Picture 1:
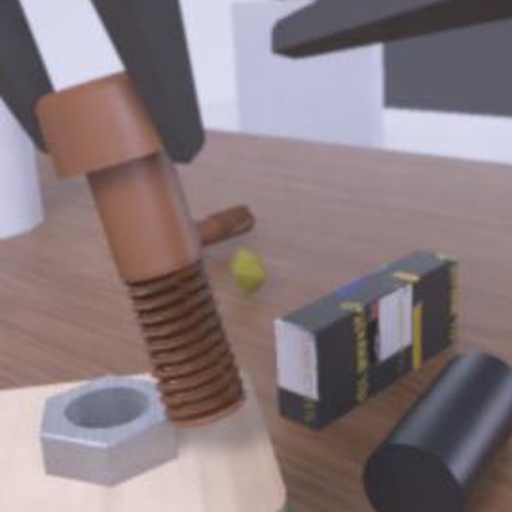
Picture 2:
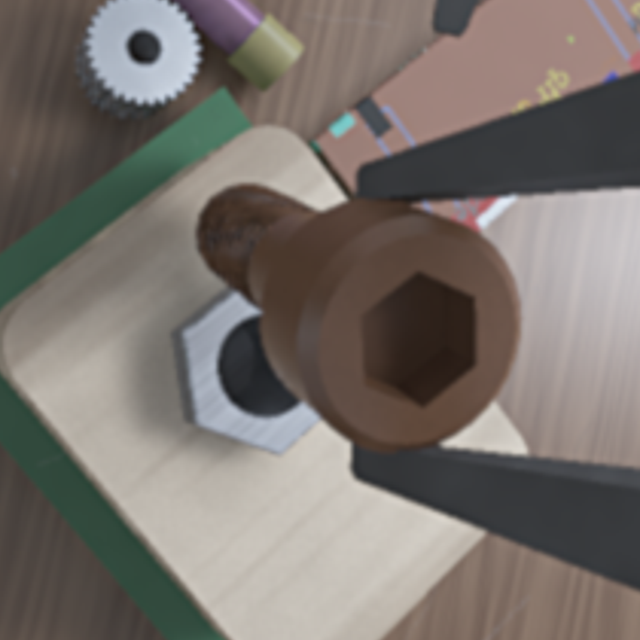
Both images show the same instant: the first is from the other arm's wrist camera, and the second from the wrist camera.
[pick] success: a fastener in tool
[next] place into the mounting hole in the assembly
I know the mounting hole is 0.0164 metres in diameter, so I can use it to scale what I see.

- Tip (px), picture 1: (207, 409)
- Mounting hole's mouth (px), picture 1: (107, 406)
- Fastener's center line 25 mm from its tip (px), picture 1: (166, 281)
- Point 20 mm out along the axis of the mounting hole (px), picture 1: (95, 310)
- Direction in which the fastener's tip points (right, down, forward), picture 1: [0.29, 0.94, 0.18]
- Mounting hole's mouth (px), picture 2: (267, 365)
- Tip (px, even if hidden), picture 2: (244, 232)
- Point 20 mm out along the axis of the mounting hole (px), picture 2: (311, 370)
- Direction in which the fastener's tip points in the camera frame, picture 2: [-0.33, -0.21, 0.92]
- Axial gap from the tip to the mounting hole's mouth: 2 mm
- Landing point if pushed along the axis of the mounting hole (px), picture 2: (240, 233)
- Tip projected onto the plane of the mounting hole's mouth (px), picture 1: (208, 419)
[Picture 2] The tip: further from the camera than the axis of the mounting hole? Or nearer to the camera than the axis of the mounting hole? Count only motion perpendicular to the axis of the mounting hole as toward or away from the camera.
Nearer
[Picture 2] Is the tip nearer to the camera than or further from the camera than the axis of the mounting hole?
Nearer
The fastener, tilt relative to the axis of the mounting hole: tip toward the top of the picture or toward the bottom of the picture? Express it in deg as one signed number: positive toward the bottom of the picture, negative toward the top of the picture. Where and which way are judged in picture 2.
-14.7
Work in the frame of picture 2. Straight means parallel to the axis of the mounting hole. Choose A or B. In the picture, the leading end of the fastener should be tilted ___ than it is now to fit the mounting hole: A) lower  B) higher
A
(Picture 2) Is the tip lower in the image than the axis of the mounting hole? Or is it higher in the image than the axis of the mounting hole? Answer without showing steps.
Higher
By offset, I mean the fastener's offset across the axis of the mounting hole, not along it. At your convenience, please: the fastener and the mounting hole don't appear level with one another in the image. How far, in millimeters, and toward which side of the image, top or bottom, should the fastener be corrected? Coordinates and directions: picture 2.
Toward the bottom, 21 mm
